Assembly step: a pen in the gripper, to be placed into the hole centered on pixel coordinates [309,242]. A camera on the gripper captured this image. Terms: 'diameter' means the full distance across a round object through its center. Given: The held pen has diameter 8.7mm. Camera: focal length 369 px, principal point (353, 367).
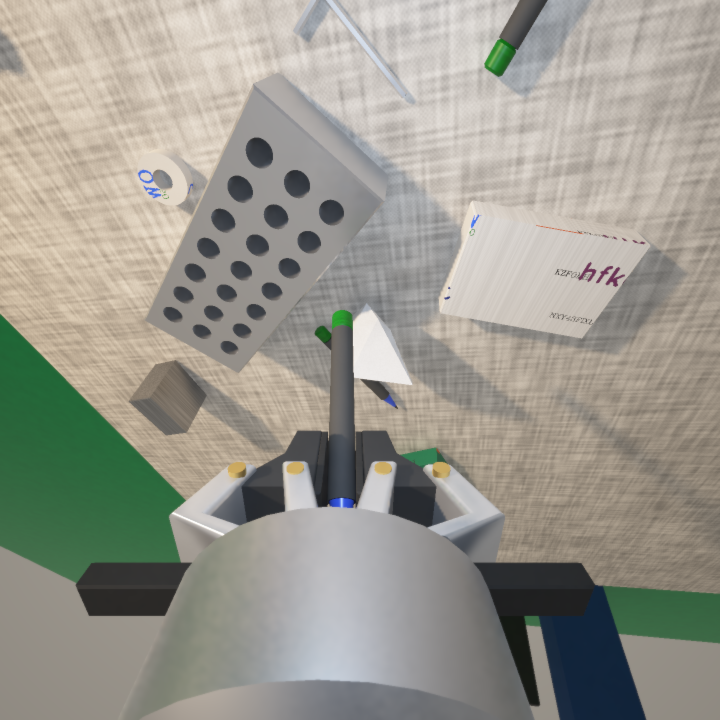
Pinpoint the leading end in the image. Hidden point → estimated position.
(342, 315)

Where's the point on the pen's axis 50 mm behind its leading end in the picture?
(342, 419)

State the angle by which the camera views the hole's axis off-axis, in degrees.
28.6°

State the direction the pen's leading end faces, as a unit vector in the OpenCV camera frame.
[-0.02, -0.80, 0.60]

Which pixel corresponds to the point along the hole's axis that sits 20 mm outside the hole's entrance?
(299, 263)

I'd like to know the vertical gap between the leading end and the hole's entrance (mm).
35.8 mm

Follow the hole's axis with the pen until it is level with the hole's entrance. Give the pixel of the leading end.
(352, 273)

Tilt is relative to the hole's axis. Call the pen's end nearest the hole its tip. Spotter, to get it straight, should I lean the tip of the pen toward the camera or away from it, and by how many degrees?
Away from the camera, 5.9°

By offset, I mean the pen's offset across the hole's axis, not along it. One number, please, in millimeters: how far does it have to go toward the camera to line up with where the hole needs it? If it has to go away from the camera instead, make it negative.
+7.1 mm

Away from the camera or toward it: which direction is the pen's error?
Away from the camera.

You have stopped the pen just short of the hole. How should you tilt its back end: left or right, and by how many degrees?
Left, 10.1°

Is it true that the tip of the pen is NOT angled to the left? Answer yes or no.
no
